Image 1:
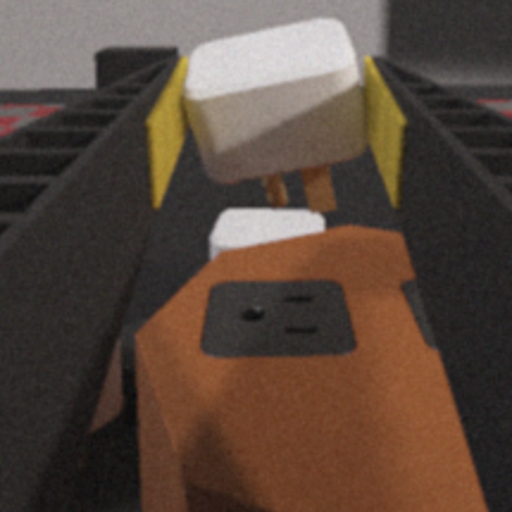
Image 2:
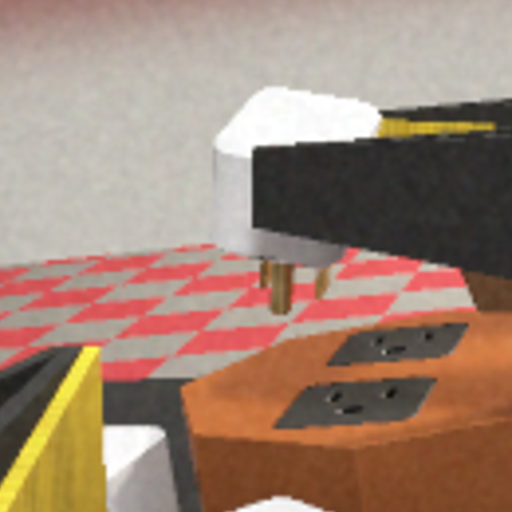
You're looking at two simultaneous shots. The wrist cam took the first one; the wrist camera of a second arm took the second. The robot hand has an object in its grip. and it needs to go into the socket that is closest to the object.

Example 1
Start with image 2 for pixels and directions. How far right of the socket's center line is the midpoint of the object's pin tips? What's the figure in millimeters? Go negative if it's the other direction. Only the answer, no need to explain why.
-11.8
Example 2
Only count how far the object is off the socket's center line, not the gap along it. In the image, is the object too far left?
Yes
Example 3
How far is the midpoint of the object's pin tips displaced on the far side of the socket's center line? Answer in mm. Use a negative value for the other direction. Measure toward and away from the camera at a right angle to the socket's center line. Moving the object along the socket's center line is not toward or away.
10.1
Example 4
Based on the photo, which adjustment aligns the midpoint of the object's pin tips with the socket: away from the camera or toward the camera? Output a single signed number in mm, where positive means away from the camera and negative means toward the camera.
-10.1
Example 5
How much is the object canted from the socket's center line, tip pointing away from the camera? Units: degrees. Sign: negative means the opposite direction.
17
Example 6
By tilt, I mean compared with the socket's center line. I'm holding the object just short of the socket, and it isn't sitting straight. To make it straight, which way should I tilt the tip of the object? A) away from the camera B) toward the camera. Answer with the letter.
B
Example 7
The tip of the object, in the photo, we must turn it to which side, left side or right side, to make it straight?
right
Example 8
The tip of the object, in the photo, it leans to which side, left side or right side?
left
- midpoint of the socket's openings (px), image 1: [277, 313]
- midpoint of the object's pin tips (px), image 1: [301, 198]
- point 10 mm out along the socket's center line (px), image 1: [277, 273]
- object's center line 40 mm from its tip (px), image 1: [266, 58]
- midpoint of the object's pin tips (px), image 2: [287, 299]
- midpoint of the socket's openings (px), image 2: [356, 401]
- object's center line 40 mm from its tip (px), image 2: [299, 130]
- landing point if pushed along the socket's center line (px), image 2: [302, 397]
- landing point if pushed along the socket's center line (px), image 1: [301, 282]
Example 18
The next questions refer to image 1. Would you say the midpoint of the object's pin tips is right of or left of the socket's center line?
right
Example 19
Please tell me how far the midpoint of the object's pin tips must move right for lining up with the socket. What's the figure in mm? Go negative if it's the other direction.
-5.9
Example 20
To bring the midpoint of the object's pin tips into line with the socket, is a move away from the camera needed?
no
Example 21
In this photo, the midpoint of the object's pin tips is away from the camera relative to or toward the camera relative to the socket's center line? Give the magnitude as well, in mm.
away, 14.3 mm
